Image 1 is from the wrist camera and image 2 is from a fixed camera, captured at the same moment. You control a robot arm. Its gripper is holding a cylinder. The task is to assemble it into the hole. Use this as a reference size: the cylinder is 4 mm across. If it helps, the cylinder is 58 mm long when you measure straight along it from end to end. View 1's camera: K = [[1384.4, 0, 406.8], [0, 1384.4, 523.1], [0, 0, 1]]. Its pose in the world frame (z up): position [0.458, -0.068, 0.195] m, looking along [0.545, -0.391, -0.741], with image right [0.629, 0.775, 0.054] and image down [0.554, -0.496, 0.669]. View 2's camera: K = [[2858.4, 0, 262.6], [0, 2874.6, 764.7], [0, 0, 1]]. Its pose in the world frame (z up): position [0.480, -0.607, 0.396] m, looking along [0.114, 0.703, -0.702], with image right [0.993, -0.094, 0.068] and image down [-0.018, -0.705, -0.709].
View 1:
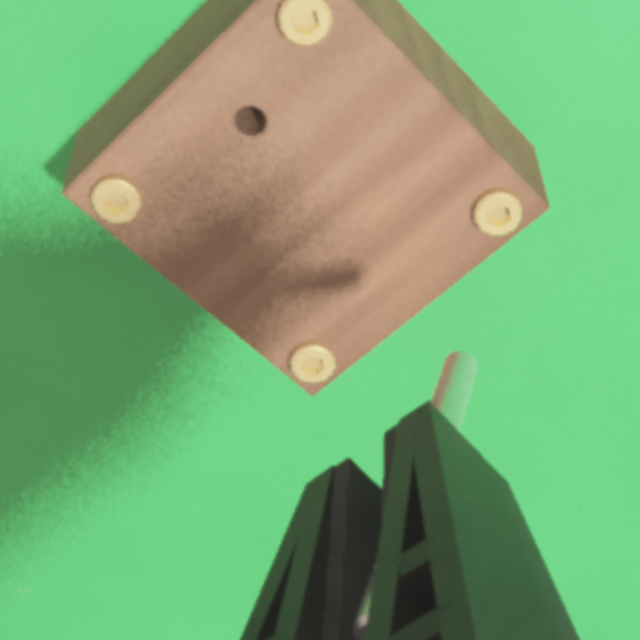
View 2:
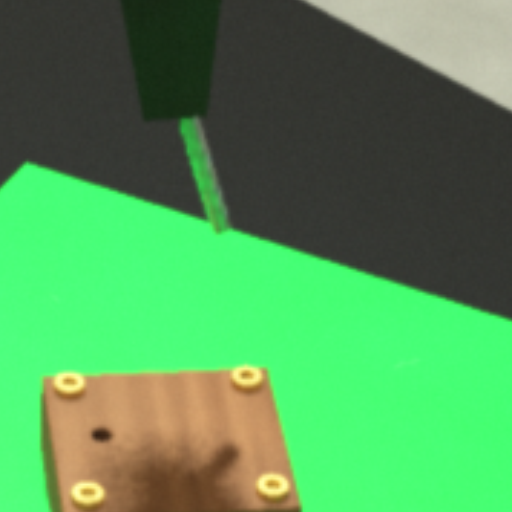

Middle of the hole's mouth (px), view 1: [250, 122]
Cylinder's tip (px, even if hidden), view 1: [460, 364]
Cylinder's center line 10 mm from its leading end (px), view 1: [450, 399]
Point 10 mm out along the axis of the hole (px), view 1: [247, 157]
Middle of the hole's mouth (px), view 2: [101, 434]
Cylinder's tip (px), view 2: [222, 229]
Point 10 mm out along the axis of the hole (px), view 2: [103, 396]
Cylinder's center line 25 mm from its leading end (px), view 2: [191, 129]
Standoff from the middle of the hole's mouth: 42.5 mm
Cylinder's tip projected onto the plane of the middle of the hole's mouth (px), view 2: [210, 396]
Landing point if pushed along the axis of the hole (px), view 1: [436, 188]

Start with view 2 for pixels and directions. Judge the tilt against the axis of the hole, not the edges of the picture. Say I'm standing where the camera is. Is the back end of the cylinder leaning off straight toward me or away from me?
Toward

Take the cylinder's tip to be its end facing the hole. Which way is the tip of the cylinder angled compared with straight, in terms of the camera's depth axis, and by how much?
Away from the camera, 3°

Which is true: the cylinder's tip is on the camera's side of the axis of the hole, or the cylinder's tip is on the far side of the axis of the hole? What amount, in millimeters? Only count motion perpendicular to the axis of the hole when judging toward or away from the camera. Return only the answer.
Far side, 15.3 mm

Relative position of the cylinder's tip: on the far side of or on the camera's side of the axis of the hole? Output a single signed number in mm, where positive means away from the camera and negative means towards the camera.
15.3

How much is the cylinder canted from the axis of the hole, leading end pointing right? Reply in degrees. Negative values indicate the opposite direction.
17

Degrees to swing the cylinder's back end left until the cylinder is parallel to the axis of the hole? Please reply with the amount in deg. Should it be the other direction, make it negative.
-17

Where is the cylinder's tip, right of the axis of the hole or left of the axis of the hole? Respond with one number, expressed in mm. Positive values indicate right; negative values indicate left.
22.8

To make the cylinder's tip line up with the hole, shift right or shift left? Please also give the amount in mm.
Left, 22.8 mm

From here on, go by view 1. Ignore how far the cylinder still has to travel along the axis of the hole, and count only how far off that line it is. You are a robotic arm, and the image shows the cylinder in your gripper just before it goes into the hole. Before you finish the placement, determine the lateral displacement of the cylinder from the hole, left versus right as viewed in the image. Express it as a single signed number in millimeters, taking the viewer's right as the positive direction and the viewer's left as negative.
+25.2 mm

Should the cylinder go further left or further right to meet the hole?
left
